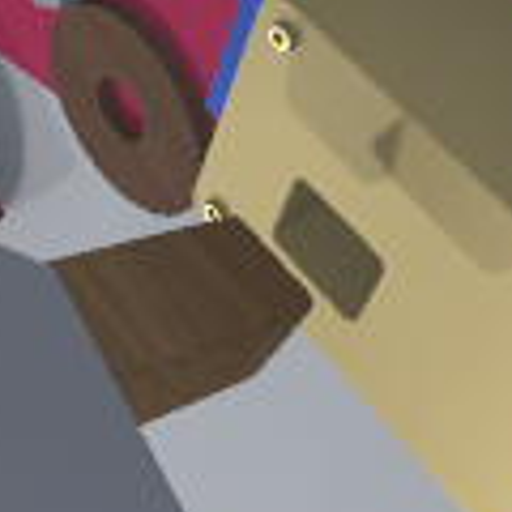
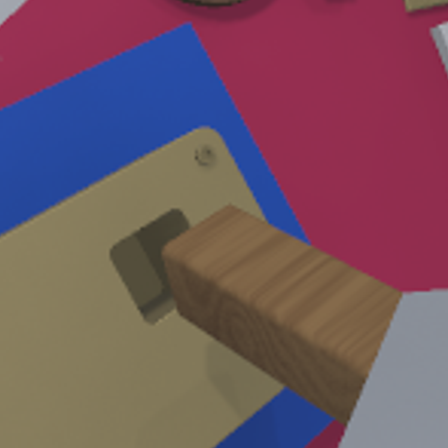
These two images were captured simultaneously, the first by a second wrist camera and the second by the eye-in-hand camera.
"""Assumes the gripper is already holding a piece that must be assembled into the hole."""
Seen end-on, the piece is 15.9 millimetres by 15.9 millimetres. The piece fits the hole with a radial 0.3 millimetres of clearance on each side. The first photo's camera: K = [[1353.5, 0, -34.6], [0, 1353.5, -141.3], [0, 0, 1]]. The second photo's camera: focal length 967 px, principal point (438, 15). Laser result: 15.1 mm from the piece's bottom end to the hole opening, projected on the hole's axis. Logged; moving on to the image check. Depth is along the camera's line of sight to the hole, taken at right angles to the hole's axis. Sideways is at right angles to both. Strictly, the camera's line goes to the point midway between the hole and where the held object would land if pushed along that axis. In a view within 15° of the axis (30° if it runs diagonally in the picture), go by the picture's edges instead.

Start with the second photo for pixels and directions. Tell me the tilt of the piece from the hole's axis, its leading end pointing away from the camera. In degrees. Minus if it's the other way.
-10.0
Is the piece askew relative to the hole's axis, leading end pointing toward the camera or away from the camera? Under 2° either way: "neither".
toward
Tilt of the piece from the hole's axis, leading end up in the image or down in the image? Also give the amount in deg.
28.8° up
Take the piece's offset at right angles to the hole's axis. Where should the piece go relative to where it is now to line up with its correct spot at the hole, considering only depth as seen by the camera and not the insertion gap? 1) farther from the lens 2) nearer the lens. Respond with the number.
2
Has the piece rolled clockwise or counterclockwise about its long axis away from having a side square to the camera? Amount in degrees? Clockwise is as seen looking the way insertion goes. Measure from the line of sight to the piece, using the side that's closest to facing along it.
34.2° clockwise
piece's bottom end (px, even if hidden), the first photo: (244, 294)
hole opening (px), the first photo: (325, 250)
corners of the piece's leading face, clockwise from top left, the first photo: (237, 218), (312, 300), (251, 372), (181, 290)
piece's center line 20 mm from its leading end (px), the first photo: (162, 322)
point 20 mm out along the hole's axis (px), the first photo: (220, 321)
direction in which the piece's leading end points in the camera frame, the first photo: [0.66, 0.07, 0.75]
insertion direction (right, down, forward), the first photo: [0.82, -0.34, 0.46]
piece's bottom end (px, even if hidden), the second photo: (203, 258)
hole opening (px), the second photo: (165, 264)
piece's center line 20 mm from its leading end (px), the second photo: (275, 300)
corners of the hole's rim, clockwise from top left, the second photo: (106, 250), (179, 205), (219, 278), (149, 327)
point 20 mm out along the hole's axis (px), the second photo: (209, 253)
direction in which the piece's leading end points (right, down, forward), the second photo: [-0.75, -0.19, 0.63]
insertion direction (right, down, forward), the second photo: [-0.60, 0.29, 0.74]
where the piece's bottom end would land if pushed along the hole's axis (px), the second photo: (171, 266)
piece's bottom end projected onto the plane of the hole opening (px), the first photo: (322, 242)
